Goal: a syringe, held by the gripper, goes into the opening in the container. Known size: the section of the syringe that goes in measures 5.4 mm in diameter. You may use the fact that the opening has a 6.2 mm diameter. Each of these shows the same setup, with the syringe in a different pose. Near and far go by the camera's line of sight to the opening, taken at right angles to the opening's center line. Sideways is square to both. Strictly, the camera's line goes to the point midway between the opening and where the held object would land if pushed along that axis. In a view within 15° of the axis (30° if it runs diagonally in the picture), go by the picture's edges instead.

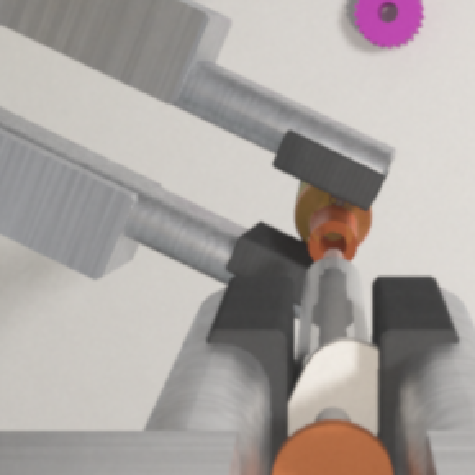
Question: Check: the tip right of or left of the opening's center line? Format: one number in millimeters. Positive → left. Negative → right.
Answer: 0.0
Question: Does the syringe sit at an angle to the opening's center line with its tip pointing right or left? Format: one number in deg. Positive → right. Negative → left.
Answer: 0
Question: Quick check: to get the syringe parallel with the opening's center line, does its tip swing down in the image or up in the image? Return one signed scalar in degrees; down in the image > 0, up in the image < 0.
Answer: 0
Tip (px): (333, 258)
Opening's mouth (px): (333, 245)
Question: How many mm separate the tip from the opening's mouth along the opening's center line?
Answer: Hard to tell when looking along the axis: probably 1 to 23 mm. A look from the side would help.

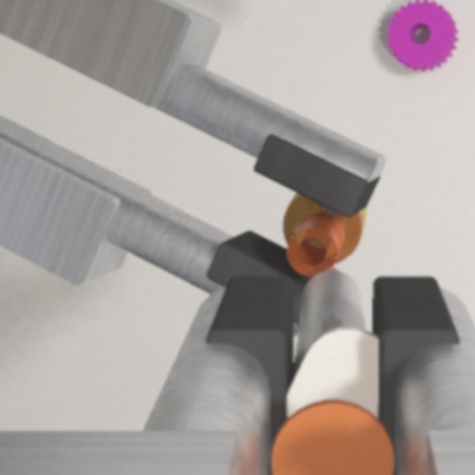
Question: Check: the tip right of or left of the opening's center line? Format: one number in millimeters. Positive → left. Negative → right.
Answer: -4.6
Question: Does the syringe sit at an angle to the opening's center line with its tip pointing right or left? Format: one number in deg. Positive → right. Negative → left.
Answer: -4
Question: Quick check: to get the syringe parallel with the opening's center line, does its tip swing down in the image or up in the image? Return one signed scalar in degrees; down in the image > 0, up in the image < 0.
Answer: -2
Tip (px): (331, 276)
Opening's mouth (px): (312, 252)
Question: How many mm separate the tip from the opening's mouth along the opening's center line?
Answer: Hard to tell when looking along the axis: probably 0 to 16 mm. A look from the side would help.

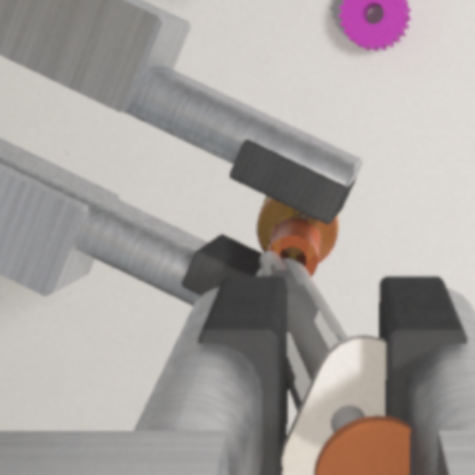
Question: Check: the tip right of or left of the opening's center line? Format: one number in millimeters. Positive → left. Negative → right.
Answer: 4.6
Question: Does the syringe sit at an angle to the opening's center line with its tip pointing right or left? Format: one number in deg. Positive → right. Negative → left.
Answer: -10
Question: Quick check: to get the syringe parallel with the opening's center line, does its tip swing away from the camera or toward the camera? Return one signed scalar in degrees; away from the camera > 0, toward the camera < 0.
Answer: -3
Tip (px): (269, 260)
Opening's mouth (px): (292, 260)
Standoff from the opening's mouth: 2.0 mm

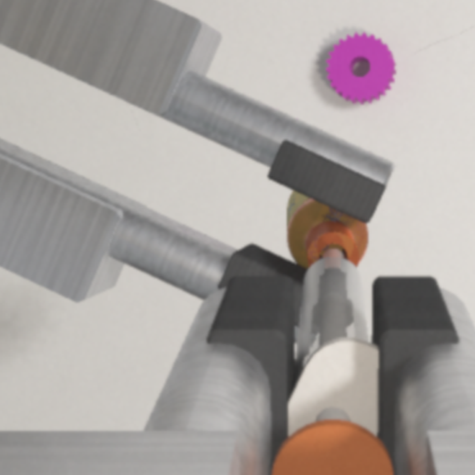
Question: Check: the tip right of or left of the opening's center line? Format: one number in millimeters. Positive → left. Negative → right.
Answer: 0.1
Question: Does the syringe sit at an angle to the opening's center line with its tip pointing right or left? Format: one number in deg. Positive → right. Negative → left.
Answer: 3
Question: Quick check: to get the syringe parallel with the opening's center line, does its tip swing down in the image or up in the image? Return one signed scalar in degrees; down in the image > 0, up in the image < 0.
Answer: 5
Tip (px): (333, 258)
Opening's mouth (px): (333, 257)
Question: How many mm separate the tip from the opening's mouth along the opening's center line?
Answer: Hard to tell when looking along the axis: probably 0 to 12 mm. A look from the side would help.

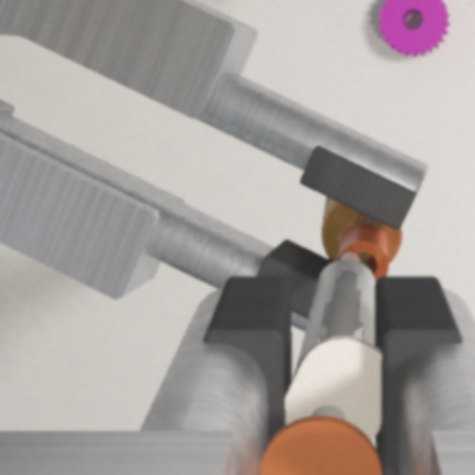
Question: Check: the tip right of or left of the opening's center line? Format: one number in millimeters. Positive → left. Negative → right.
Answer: 2.8
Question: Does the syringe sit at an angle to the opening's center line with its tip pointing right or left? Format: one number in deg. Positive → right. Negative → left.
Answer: 2
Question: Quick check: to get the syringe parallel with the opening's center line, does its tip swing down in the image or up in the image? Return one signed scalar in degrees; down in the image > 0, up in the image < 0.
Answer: 0
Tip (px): (350, 262)
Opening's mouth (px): (363, 266)
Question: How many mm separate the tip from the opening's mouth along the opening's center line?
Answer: Hard to tell when looking along the axis: probably 0 to 13 mm. A look from the side would help.

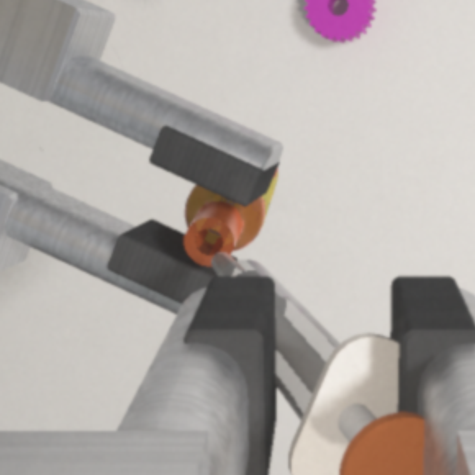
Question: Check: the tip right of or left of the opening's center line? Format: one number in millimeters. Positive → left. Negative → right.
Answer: -4.3
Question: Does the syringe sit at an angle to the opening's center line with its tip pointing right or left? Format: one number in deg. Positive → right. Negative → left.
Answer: -16
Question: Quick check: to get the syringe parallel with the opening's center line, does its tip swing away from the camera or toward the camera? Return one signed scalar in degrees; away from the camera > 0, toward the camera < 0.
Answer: -9
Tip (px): (221, 262)
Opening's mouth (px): (209, 241)
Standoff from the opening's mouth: 11.6 mm
